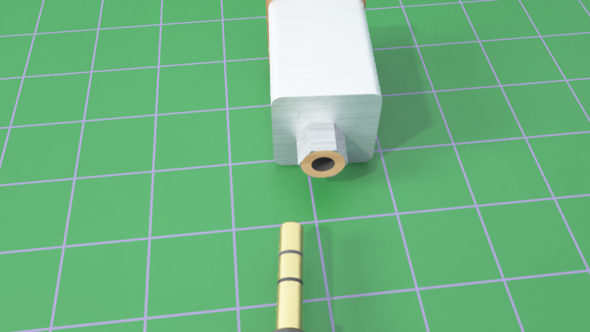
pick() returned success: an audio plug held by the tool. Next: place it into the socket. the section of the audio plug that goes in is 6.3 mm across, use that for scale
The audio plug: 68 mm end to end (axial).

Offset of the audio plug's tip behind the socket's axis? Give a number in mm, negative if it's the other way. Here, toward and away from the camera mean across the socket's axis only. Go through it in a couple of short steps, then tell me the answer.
Tip at (291, 225), socket at (323, 164)
Gap along the axis ≈ 17.7 mm
Pushed straight in, it lands at (289, 171)
Its miss has a component of 5.1 px away from the viewer
Scale that way ≈ 2.13 px/mm
Offset = 5.1 / 2.13 = 2.4 mm
Final answer: 2.4
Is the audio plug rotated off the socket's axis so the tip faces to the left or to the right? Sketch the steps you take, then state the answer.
Tip at (291, 225)
20 mm back along its center line: (289, 296)
If it were straight, that would be at (295, 295)
The difference has a component of 5.2 px to the left
At about 4.11 px/mm, that's 5.2 / 4.11 = 1.3 mm
Its rear end leans asin(1.3 / 20) = 4° that way, so its tip points to the right
Final answer: right
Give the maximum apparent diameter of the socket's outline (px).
24 px
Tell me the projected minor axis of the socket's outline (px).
14 px
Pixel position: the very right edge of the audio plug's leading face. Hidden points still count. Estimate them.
(300, 225)
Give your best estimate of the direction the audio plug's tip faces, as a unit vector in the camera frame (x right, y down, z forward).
[0.02, -0.80, 0.61]
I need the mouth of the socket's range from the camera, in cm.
15.6 cm
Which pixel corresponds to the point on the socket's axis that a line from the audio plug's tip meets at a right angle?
(328, 218)
